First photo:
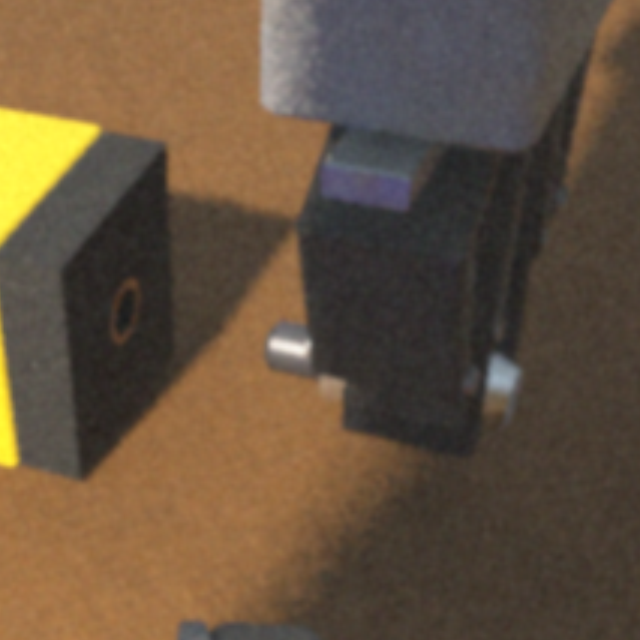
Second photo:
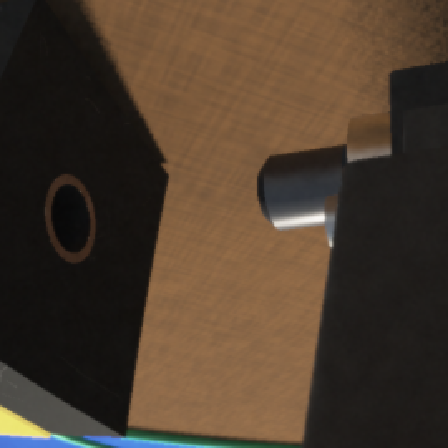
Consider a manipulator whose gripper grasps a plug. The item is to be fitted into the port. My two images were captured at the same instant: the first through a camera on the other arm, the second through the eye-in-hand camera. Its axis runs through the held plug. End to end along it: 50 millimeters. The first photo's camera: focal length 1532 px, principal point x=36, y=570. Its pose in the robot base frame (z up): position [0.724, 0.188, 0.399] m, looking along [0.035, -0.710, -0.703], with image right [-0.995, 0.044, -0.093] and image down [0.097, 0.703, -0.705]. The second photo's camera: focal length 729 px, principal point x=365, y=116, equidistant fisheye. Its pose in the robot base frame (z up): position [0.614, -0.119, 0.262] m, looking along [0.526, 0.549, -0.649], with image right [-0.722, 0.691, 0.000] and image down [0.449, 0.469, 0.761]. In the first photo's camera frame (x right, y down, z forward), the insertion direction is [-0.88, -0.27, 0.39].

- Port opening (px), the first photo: x=125, y=311
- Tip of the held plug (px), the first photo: x=270, y=343
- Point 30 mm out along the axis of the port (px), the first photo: x=256, y=340
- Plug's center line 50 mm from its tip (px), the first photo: x=512, y=398
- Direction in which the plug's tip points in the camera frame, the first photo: [-0.88, -0.27, 0.39]
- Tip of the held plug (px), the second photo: x=266, y=194
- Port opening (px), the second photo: x=71, y=218
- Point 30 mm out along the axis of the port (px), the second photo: x=246, y=196
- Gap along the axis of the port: 33.1 mm
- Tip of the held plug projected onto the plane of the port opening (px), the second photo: x=71, y=218
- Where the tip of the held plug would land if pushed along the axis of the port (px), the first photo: x=125, y=311
